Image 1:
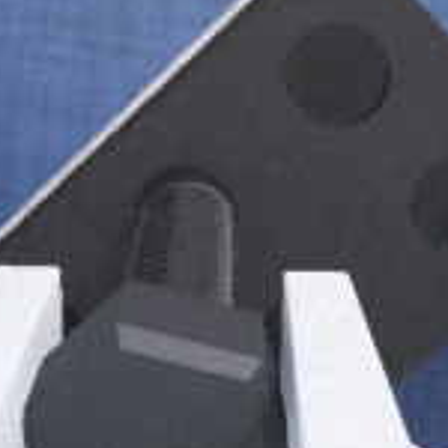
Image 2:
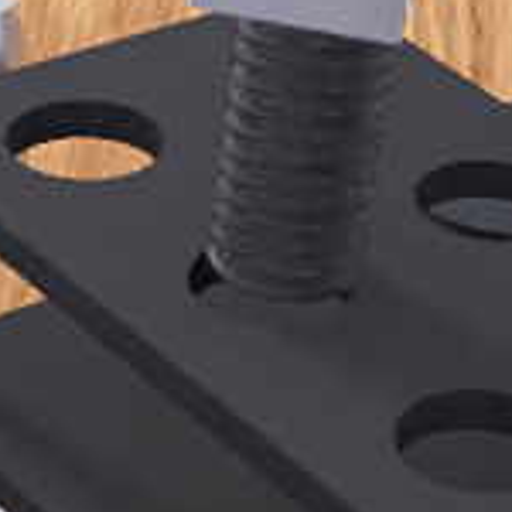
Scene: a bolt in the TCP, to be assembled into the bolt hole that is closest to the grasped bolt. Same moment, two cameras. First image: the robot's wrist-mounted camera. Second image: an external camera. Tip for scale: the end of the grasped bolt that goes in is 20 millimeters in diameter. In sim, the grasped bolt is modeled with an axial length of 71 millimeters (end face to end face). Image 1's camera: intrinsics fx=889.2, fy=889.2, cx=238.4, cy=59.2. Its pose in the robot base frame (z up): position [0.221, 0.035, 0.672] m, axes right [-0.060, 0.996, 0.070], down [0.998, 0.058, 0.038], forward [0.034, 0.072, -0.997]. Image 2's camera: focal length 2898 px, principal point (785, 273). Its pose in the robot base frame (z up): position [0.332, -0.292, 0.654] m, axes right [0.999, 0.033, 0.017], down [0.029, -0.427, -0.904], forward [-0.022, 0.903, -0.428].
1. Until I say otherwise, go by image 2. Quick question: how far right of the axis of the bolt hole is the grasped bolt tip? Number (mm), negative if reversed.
2
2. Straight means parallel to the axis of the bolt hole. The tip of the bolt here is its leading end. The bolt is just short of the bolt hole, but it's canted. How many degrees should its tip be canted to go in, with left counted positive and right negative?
-4°
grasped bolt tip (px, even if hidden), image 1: (188, 225)
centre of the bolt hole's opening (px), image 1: (185, 215)
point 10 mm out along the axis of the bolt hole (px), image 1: (179, 232)
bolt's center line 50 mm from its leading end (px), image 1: (169, 364)
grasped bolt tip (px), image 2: (284, 264)
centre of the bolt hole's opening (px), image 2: (271, 280)
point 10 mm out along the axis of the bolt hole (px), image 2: (275, 213)
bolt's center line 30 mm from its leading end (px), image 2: (314, 54)
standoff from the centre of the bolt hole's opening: 2 mm
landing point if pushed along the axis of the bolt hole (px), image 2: (284, 277)
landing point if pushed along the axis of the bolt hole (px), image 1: (189, 222)
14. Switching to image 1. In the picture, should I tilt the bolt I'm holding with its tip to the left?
No
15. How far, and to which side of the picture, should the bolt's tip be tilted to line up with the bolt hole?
4° to the right
